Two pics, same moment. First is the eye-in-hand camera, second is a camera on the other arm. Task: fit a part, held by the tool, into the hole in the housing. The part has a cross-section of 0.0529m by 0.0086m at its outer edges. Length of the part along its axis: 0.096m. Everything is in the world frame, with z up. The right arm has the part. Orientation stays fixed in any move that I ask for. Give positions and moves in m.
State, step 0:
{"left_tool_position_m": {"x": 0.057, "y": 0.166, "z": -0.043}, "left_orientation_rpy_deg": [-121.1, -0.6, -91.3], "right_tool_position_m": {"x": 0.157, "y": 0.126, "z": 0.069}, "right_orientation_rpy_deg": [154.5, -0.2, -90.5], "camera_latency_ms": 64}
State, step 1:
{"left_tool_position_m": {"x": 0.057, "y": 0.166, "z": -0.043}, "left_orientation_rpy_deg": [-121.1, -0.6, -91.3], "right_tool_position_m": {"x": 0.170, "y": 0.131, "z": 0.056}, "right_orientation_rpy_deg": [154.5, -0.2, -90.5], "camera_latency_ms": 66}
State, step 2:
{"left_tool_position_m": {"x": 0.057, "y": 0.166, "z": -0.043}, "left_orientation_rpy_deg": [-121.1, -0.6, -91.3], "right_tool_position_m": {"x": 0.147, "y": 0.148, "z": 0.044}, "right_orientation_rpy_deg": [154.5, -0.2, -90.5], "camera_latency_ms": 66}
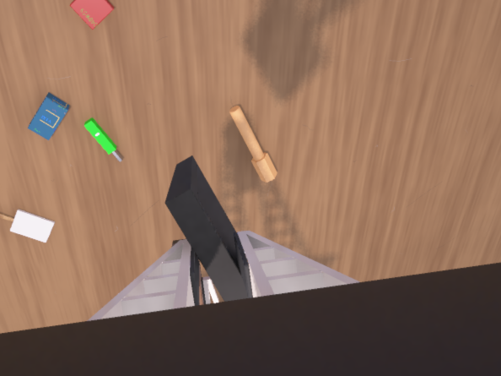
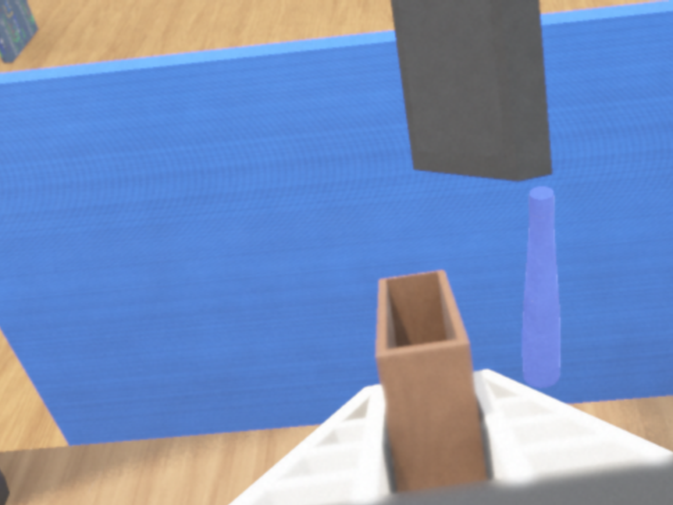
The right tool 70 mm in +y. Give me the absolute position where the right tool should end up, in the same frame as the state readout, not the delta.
{"x": 0.147, "y": 0.218, "z": 0.044}
